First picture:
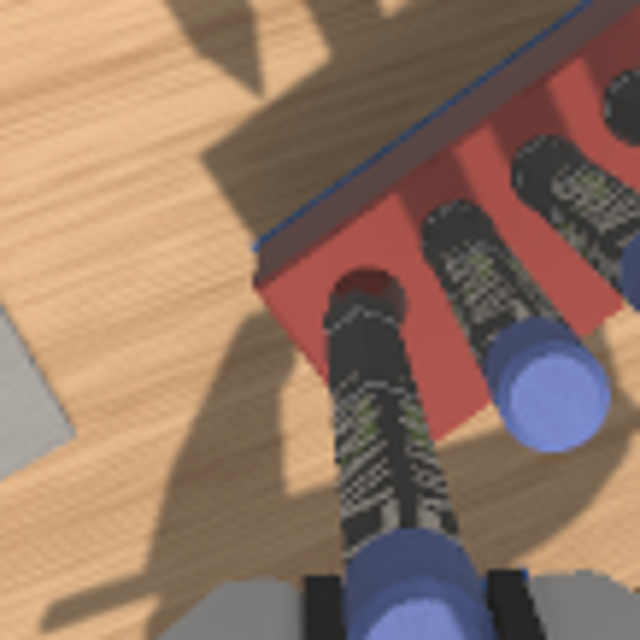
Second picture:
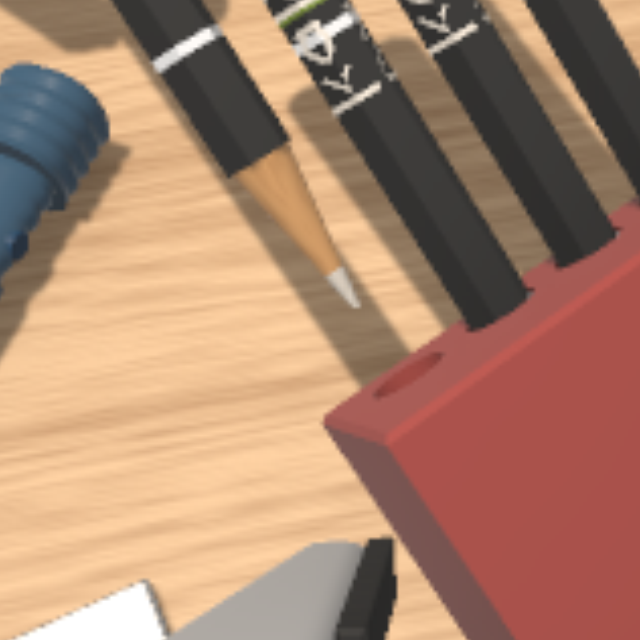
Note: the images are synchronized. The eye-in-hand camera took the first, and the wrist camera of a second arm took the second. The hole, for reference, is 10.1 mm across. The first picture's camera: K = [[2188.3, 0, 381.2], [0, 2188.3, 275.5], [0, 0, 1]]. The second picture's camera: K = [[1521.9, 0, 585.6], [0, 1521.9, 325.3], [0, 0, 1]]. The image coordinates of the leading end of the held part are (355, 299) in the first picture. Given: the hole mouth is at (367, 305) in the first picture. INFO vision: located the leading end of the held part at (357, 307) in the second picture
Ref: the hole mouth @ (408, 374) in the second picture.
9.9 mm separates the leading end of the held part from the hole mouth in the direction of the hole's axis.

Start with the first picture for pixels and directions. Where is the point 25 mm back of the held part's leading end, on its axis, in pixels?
(361, 333)

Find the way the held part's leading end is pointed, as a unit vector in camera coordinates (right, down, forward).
[-0.04, -0.14, 0.99]

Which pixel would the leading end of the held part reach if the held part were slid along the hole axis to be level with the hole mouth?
(353, 287)

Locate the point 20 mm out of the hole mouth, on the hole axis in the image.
(373, 332)

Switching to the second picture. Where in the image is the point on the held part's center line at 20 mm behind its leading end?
(265, 166)

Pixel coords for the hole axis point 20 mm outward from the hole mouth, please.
(318, 235)

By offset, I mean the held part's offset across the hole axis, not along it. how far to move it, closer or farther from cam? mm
closer, 3 mm

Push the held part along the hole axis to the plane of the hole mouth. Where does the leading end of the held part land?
(400, 374)
